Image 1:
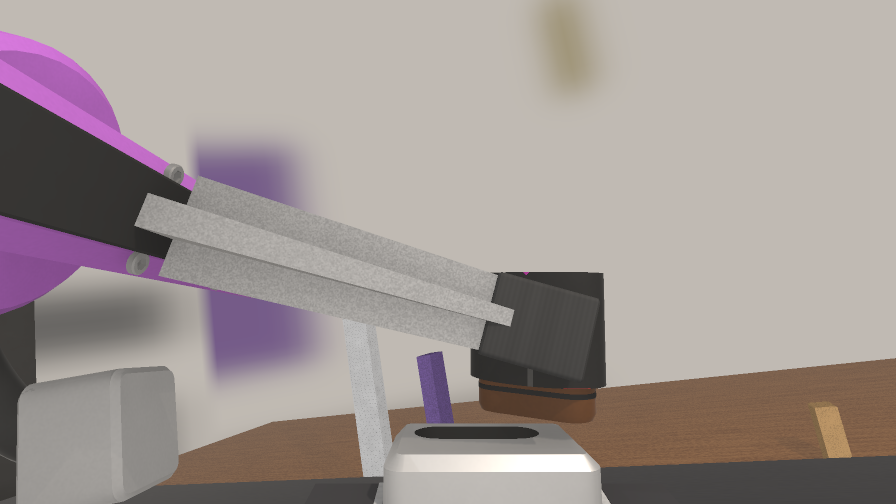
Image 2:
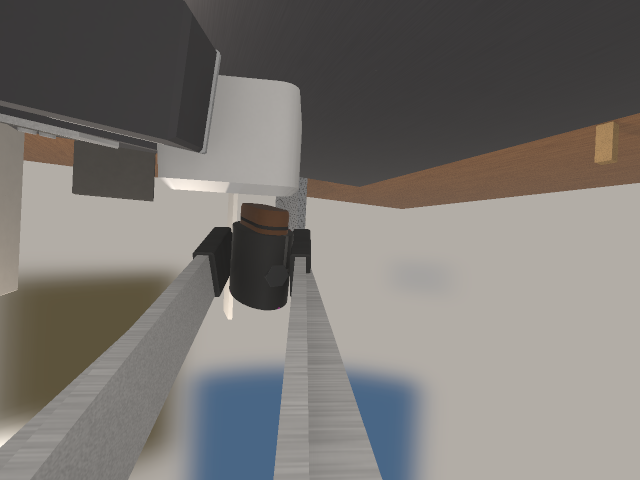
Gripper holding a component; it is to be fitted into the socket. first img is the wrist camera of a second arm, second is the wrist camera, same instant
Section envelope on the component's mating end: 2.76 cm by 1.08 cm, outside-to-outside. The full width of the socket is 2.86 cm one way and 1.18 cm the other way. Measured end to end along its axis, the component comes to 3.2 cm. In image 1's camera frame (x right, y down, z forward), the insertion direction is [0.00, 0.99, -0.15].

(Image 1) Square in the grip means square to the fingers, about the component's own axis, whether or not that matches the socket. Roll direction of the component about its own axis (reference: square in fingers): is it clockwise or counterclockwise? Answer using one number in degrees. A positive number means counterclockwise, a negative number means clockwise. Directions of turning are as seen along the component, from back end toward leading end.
-30
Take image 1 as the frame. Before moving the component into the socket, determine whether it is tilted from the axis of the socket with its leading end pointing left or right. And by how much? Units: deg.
Left, 1°
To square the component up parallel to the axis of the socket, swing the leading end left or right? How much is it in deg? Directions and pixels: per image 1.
Right, 1°
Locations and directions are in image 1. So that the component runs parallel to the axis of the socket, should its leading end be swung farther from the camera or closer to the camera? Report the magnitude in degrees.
Closer, 3°
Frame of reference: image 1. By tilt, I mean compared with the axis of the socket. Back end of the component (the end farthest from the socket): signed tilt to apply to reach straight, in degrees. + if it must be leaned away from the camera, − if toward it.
3°
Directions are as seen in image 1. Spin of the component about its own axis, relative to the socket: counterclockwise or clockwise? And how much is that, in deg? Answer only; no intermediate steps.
Clockwise, 30°
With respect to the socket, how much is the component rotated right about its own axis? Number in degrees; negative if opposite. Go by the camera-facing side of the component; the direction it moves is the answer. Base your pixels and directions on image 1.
-30
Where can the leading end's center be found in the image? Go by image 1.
x=534, y=412
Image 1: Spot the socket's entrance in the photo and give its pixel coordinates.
x=476, y=432
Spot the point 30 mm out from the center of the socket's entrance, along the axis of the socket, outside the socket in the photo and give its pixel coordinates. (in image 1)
x=475, y=301
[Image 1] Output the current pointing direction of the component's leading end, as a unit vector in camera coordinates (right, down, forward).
[-0.01, 0.99, -0.11]
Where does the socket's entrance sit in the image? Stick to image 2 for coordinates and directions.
x=258, y=194
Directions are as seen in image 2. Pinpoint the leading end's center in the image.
x=264, y=206
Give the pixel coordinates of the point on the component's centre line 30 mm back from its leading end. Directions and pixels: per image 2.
x=258, y=286
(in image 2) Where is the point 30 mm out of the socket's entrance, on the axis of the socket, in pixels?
x=255, y=288
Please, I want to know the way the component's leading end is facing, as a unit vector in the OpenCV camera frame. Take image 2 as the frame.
[0.12, -0.98, -0.18]
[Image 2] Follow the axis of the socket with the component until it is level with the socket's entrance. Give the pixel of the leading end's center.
x=264, y=194
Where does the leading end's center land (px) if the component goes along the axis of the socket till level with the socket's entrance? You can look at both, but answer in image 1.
x=535, y=432
